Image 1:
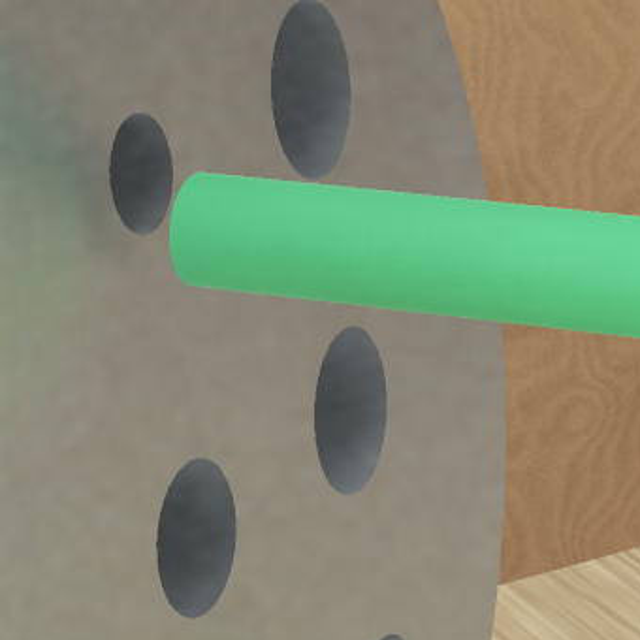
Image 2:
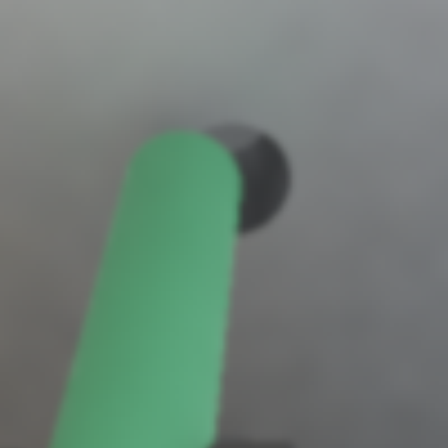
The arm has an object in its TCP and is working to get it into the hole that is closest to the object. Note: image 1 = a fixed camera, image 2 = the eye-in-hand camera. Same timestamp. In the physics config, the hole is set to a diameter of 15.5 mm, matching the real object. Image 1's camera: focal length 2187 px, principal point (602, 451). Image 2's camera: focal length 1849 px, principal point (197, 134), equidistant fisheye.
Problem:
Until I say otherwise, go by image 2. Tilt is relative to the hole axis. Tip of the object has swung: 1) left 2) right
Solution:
2
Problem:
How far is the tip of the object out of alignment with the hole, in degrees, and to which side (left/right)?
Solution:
5.1 degrees, right
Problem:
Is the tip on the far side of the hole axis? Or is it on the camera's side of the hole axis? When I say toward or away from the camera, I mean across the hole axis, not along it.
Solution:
Camera's side
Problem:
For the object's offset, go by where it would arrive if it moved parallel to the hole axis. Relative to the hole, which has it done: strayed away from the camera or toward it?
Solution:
toward
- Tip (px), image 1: (197, 229)
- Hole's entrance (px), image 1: (142, 174)
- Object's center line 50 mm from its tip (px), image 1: (573, 270)
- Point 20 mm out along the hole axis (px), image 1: (283, 174)
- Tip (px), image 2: (182, 185)
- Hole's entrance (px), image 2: (231, 180)
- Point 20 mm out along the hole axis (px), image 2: (239, 238)
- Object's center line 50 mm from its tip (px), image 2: (149, 361)
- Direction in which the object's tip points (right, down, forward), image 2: [0.06, -0.32, 0.95]
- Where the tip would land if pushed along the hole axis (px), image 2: (180, 163)
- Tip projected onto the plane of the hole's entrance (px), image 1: (141, 228)
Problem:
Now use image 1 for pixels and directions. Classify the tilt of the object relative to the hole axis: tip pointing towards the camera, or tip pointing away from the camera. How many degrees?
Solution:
Towards, 1.5 deg
